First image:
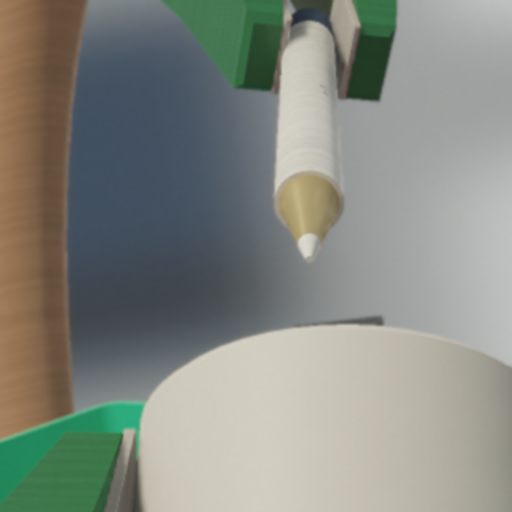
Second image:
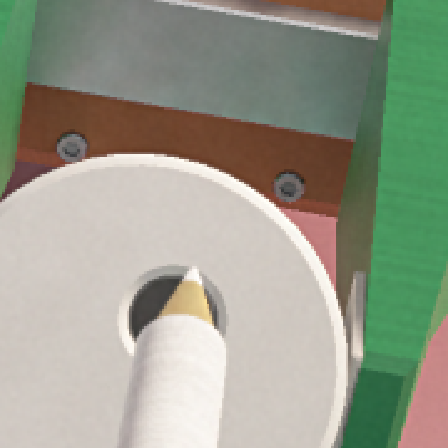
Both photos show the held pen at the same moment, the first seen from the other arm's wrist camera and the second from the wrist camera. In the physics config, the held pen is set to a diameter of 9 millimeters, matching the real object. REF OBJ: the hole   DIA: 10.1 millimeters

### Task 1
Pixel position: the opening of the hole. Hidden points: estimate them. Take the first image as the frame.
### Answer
[318, 401]
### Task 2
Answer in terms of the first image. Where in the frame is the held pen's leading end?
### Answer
[309, 259]
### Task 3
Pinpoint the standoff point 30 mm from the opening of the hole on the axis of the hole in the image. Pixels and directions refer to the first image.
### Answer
[320, 189]
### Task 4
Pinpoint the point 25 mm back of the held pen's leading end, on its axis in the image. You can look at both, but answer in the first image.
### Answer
[309, 179]
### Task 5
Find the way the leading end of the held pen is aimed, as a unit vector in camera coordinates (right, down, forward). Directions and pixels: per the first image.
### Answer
[0.00, 0.37, -0.93]
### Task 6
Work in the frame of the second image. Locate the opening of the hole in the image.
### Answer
[172, 319]
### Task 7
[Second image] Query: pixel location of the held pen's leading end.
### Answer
[193, 271]
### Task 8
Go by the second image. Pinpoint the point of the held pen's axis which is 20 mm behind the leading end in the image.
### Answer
[177, 371]
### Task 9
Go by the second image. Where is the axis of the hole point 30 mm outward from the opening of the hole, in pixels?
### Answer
[172, 319]
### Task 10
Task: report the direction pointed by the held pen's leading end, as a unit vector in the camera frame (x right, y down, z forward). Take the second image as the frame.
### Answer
[0.13, -0.49, 0.86]
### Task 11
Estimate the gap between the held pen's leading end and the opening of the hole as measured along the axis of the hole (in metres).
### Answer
0.0158
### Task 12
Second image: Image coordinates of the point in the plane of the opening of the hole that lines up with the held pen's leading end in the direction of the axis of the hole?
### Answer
[192, 274]
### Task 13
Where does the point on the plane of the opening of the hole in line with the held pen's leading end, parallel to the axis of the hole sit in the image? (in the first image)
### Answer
[308, 378]
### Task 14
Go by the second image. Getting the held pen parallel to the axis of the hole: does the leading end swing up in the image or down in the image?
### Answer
Down
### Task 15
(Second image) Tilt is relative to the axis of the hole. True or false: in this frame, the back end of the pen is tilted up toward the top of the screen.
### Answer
False
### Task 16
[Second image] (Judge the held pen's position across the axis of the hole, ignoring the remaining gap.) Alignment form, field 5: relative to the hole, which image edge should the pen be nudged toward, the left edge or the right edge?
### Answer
Left edge
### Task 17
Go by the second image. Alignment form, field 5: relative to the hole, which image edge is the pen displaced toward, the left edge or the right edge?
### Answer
Right edge
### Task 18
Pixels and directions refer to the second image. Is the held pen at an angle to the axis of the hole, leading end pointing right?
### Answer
Yes
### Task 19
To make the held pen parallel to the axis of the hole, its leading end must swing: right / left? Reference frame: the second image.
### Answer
Left
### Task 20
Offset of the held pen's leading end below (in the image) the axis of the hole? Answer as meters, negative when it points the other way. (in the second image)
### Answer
-0.0050
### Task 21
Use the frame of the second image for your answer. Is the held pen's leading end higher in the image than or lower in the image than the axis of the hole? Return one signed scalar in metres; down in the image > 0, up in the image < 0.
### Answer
-0.0050
